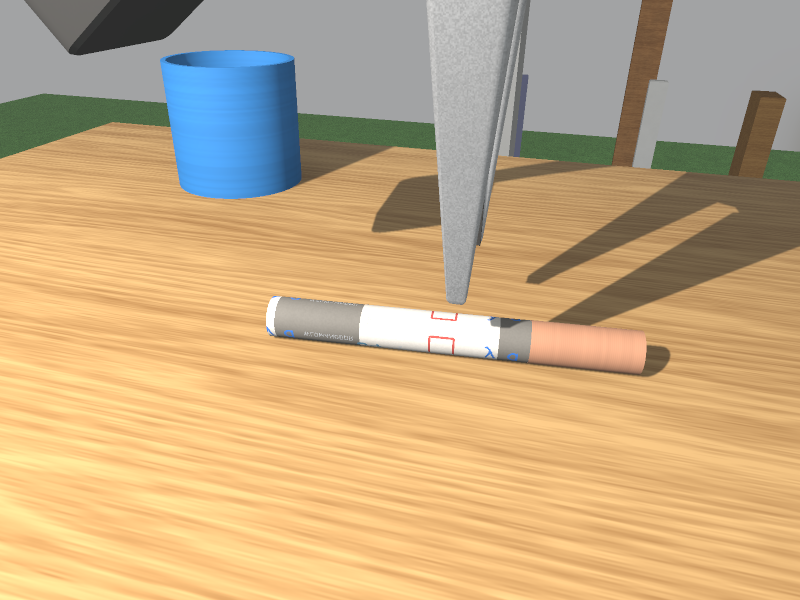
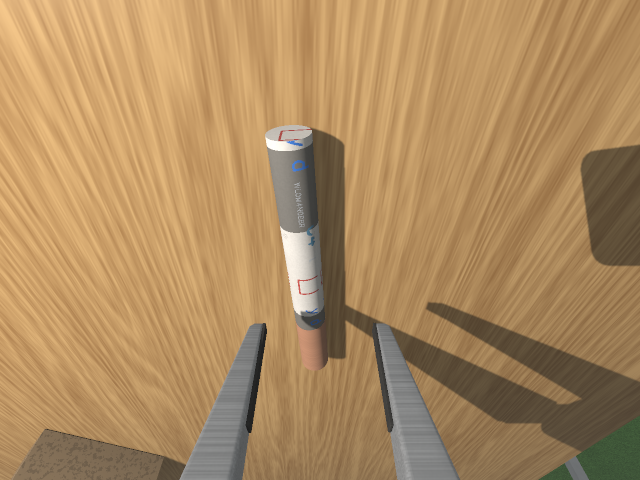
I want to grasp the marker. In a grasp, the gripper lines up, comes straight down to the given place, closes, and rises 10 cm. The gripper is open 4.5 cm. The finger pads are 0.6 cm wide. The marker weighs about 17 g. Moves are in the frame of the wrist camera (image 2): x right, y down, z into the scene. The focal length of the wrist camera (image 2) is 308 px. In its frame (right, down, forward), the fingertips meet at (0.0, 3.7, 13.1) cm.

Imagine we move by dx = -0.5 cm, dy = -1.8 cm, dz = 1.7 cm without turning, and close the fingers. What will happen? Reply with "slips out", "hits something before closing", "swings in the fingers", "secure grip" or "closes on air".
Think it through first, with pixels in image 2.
Open fingertips: (263, 279) and (356, 278)
Their height above the table: 0.8 cm
Way in: clear.
The fingers overlap it by 0.8 cm from their tips.
Width at the pads: 1.5 cm
Once gripped, the pads press on it about 5° from head-on.
Weight: about 17 g
Center of mass: (305, 279), 0.0 cm horizontally from the middle of where it's gripped
The pads can hold that.
Answer: secure grip
